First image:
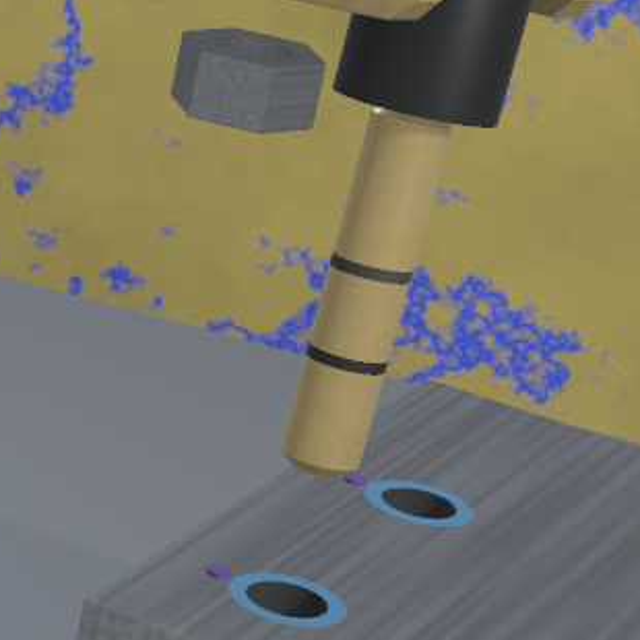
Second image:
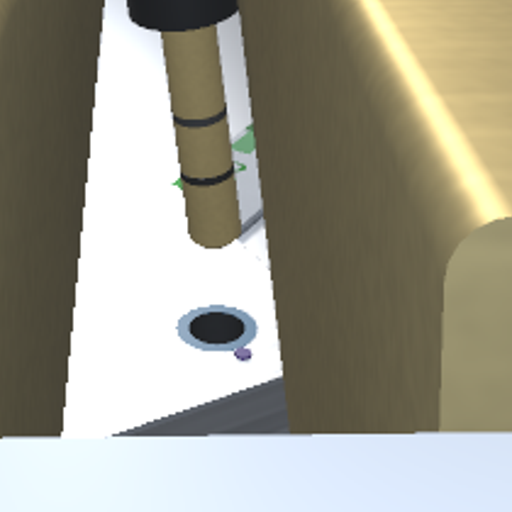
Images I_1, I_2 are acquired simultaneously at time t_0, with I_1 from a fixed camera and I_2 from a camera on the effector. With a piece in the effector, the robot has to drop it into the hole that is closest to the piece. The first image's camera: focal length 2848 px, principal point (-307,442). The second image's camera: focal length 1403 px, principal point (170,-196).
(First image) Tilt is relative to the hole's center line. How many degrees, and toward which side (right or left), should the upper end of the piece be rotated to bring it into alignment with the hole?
2° to the left
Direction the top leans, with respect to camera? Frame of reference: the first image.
Away from the camera.
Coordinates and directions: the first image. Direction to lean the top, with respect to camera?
Toward the camera.
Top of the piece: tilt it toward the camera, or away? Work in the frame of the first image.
Toward
